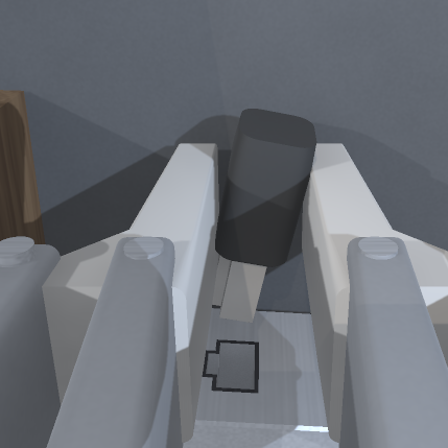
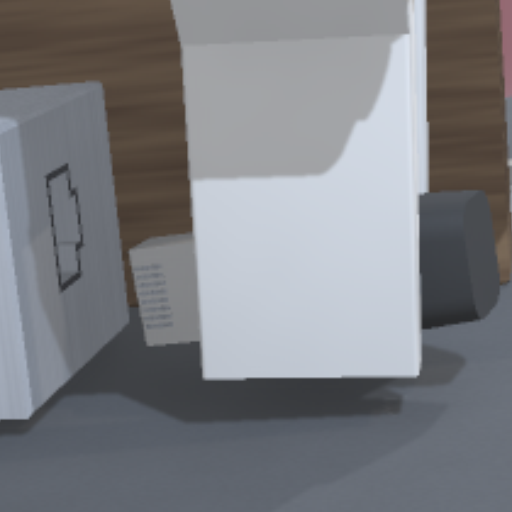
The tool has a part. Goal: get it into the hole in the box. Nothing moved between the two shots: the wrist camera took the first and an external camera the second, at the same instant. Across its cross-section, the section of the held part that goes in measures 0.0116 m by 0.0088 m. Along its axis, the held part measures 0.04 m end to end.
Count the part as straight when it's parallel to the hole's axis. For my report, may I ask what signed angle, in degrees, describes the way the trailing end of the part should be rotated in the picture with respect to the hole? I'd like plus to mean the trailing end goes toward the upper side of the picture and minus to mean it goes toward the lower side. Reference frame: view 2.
-3°
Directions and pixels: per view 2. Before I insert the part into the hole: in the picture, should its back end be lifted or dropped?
Dropped
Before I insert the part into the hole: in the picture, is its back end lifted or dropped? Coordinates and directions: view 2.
Lifted
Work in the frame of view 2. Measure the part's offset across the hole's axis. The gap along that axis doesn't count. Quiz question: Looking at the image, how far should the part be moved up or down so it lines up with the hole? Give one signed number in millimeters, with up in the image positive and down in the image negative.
+8 mm
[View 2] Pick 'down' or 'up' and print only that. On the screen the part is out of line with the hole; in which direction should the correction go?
up
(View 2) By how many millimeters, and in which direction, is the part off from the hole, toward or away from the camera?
2 mm away from the camera
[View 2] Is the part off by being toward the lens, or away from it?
Away from the lens, 2 mm.
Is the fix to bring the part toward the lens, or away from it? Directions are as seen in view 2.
Toward the lens, 2 mm.
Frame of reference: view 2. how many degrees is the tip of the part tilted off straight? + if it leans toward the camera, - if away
-8°
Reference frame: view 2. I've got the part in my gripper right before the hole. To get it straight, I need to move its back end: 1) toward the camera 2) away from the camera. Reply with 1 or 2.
2
